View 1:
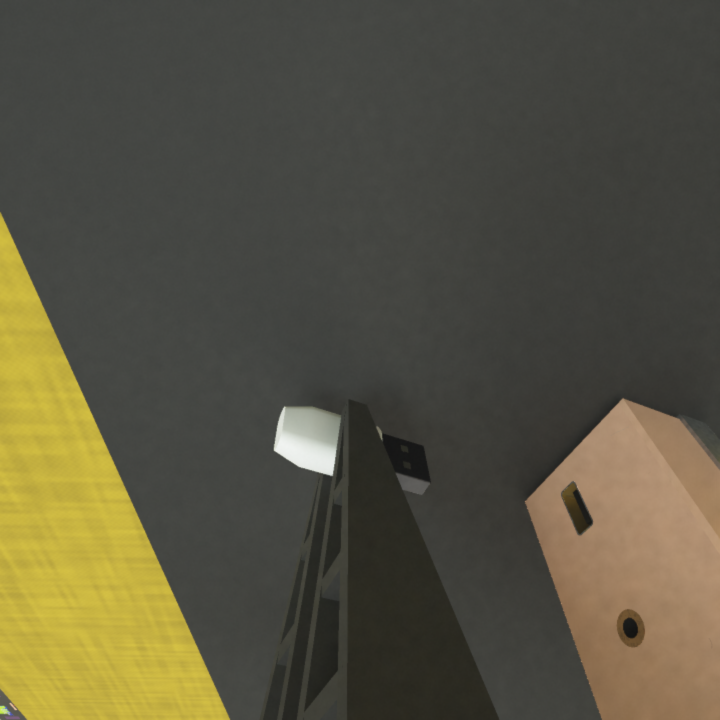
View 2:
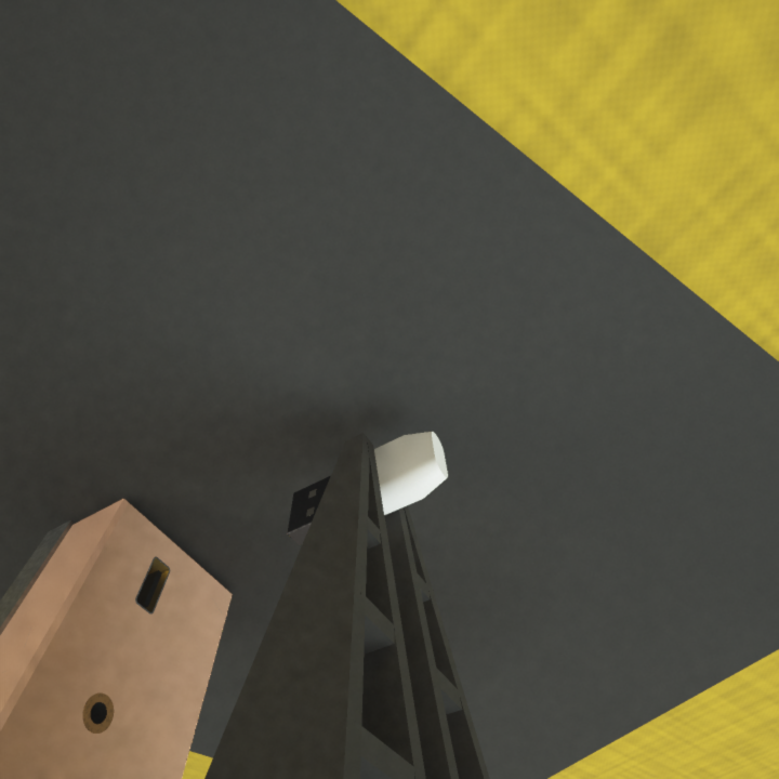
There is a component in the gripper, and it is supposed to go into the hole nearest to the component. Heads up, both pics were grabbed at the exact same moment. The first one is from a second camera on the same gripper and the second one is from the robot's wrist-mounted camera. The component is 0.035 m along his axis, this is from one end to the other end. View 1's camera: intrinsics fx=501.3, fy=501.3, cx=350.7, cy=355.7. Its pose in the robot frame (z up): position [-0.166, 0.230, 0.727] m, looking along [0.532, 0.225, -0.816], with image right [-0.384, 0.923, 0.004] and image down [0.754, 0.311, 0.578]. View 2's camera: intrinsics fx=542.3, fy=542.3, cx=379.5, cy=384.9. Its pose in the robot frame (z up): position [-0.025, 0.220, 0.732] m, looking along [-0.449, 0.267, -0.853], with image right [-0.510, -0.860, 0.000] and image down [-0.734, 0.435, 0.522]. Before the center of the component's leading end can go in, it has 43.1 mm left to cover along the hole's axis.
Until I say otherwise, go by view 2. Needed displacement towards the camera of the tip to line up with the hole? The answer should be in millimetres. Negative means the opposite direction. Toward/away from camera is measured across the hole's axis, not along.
-1.6
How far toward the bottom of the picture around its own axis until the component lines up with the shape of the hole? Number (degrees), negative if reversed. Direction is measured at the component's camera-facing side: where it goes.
-2.2
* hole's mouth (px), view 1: [576, 507]
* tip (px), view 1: [423, 469]
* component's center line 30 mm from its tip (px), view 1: [302, 434]
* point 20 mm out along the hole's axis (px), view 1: [509, 487]
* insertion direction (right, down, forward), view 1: [0.92, 0.31, 0.23]
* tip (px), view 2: [295, 518]
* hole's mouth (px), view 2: [153, 584]
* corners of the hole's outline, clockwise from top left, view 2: [155, 557], [169, 569], [151, 613], [135, 601]
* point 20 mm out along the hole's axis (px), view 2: [218, 555]
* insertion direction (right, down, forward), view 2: [-0.86, 0.43, 0.27]
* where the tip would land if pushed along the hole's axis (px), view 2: [148, 585]
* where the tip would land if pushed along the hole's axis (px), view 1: [574, 514]
